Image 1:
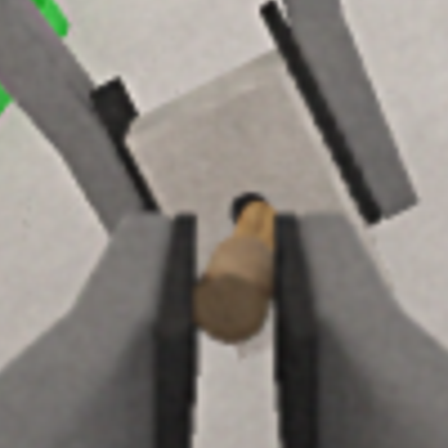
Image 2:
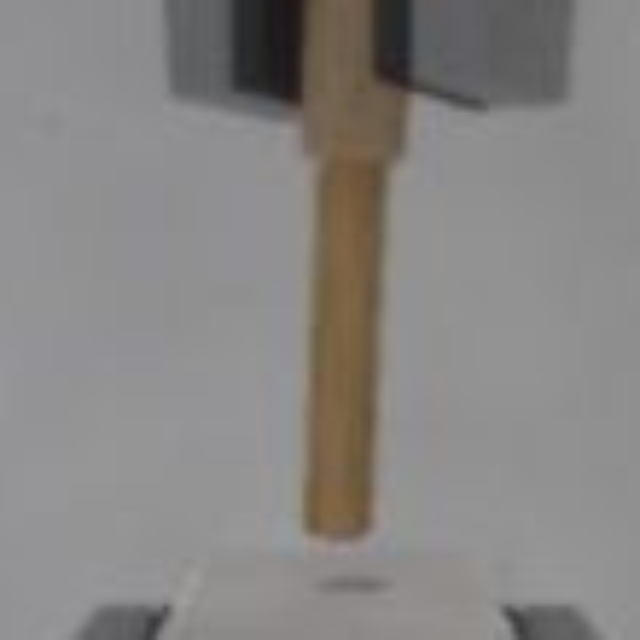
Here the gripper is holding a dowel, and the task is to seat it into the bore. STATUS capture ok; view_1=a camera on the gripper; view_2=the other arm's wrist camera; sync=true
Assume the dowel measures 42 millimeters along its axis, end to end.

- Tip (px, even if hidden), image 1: (260, 220)
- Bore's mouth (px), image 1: (250, 212)
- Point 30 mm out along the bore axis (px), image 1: (253, 288)
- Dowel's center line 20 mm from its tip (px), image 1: (248, 255)
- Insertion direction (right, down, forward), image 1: [0.02, -0.16, 0.99]
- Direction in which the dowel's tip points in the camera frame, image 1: [0.10, -0.08, 0.99]
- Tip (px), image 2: (337, 533)
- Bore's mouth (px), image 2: (352, 585)
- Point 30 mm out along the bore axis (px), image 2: (352, 159)
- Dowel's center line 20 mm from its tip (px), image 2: (349, 253)
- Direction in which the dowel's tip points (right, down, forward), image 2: [-0.04, 0.98, 0.20]
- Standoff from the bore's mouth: 3.6 mm
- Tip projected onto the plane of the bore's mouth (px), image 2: (337, 583)
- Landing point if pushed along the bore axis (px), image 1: (259, 212)

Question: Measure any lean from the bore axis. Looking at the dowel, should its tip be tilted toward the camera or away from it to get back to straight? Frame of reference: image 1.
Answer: toward

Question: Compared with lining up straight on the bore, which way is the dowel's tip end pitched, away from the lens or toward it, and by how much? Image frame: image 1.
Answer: Away from the lens, 5°

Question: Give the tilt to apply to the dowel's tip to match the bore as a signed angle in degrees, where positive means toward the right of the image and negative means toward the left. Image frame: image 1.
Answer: -5°

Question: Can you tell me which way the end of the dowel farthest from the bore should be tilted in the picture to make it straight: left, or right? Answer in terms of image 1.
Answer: Right

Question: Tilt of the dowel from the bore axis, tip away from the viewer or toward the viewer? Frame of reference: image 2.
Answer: Away

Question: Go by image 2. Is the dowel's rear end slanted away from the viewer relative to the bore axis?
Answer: No
